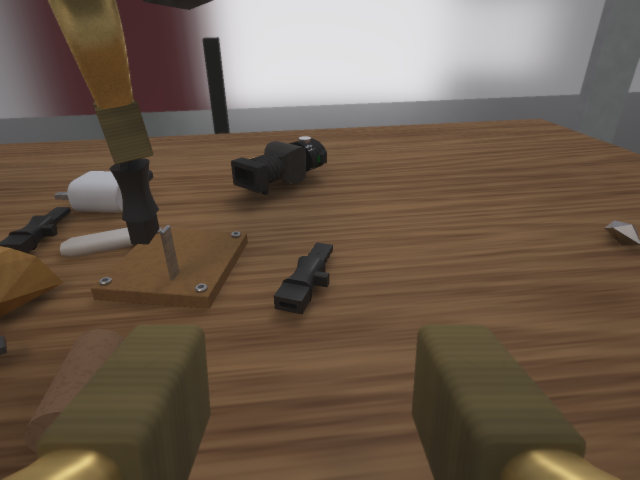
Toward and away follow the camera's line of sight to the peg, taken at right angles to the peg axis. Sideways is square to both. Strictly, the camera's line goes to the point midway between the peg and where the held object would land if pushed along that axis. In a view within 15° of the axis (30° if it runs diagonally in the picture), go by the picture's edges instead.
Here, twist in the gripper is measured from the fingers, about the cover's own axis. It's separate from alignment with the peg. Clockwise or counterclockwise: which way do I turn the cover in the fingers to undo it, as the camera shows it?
counterclockwise
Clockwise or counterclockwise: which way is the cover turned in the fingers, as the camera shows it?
clockwise
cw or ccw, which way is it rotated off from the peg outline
ccw
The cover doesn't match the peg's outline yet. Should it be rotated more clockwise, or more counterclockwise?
It should be rotated more clockwise.
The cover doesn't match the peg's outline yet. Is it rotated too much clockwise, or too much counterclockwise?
It's rotated too much counterclockwise.
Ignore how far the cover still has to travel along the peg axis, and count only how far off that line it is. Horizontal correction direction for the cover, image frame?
right
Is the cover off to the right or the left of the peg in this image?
The left
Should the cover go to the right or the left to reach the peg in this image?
The right
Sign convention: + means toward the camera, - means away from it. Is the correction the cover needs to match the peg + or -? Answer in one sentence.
The correction is -.
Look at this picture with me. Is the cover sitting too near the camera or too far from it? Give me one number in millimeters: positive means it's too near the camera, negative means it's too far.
+11 mm
